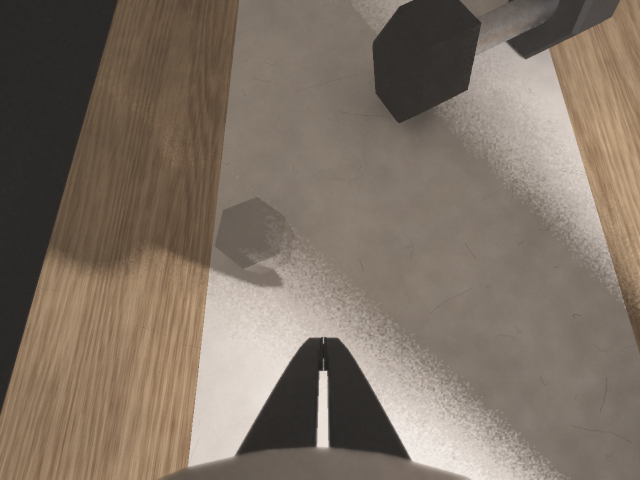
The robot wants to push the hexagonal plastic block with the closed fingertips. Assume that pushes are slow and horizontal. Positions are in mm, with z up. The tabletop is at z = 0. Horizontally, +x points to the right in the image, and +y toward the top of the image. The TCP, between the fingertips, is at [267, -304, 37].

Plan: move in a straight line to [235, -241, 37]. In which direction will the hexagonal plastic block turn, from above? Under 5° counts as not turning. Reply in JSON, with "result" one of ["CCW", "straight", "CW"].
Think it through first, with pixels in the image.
The push goes from [323, 340] to [272, 232].
In the image, it goes mostly up.
The center of mass is at [259, 239]. Projected to the push's height, it's at [252, 233].
The push's line passes right of the center of mass.
Pushing up, right of the center of mass, turns it counterclockwise.
Answer: {"result": "CCW"}
